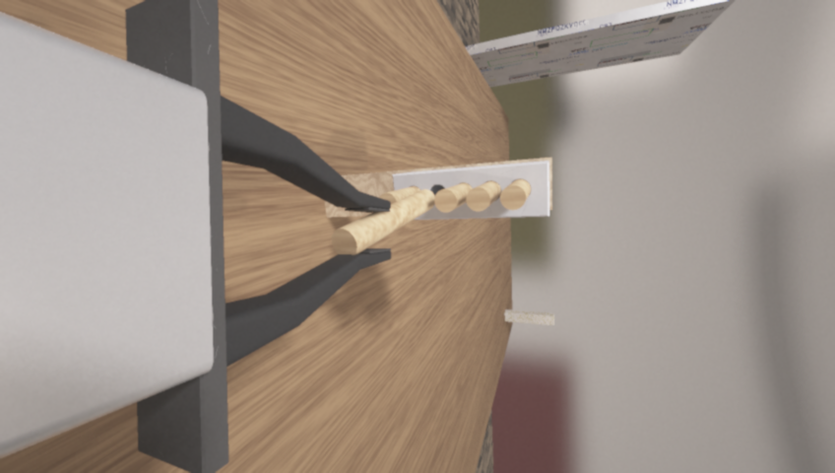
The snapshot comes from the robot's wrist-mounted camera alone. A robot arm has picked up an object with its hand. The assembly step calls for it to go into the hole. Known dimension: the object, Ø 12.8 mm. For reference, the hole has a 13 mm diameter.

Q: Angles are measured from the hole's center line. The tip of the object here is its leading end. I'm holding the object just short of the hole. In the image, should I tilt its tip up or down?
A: Down

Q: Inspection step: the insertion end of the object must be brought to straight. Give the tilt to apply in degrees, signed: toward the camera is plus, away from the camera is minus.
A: -7°

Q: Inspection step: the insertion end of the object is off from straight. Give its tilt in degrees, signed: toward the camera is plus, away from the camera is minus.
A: 7°

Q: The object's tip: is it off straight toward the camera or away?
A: Toward, by 7°.
